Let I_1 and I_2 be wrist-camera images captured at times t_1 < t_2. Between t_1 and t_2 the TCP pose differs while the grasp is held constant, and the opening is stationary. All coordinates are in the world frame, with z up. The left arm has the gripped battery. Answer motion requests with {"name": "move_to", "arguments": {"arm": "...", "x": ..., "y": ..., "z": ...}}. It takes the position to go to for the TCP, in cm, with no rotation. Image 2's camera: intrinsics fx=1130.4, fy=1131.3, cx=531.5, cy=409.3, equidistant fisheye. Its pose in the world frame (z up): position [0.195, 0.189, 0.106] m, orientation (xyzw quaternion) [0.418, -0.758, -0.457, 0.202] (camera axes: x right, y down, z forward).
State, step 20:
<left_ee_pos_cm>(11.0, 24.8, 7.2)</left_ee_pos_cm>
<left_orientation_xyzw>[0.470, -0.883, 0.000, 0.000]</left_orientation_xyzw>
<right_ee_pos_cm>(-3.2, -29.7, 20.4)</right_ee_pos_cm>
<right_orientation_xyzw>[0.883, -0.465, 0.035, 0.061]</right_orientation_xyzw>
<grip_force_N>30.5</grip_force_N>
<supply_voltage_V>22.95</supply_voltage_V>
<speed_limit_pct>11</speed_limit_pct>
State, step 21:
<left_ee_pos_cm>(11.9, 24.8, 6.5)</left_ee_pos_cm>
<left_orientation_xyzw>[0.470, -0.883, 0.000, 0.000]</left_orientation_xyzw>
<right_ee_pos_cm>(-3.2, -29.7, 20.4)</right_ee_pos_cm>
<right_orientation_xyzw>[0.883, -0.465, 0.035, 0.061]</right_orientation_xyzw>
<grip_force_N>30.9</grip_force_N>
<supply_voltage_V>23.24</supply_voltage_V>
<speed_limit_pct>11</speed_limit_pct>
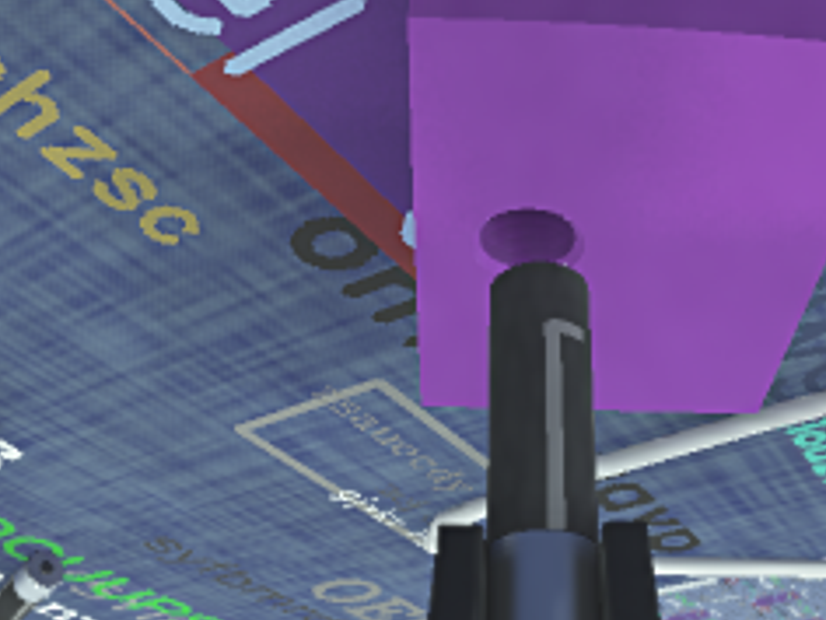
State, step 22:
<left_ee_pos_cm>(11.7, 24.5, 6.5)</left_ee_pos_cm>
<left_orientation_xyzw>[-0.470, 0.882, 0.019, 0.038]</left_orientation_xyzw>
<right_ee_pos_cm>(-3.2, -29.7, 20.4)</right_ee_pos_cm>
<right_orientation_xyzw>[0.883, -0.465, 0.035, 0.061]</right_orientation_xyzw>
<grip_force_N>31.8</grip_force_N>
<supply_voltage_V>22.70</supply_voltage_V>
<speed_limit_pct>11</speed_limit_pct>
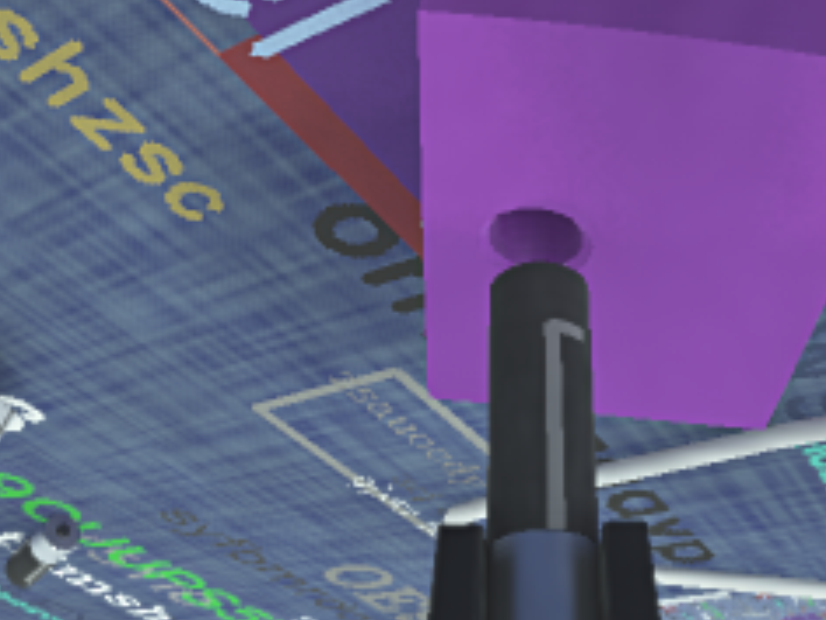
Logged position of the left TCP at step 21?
(11.9, 24.8, 6.5)

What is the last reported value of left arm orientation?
[-0.470, 0.882, 0.019, 0.038]
